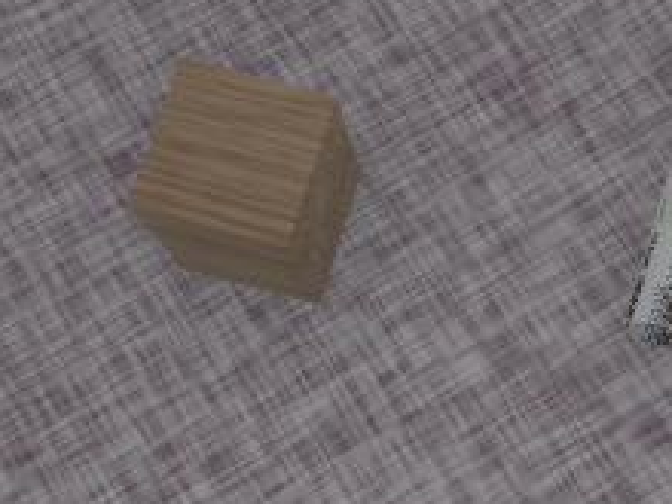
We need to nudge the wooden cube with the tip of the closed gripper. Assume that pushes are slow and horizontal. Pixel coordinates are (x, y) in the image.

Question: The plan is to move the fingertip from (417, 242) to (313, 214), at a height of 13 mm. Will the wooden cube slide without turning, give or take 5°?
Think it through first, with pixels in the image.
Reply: In the image, it goes mostly left.
The center of mass is at (253, 188). Projected to the push's height, it's at (260, 199).
The push's line passes through the center of mass.
Pushing left, through the center of mass, slides it with almost no turn.
Answer: Yes.
